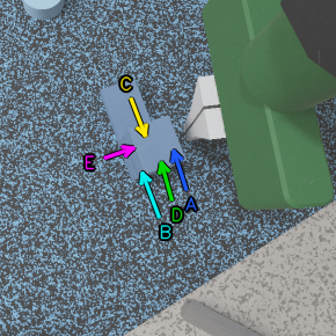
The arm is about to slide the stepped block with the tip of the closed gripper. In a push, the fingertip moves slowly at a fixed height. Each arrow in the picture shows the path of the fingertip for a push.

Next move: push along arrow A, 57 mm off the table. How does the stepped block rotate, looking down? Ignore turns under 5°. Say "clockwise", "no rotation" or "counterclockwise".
counterclockwise

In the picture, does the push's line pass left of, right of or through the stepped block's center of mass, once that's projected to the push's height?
Right of it

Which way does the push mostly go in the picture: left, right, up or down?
up

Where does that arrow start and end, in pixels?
From (186, 189) to (174, 151)
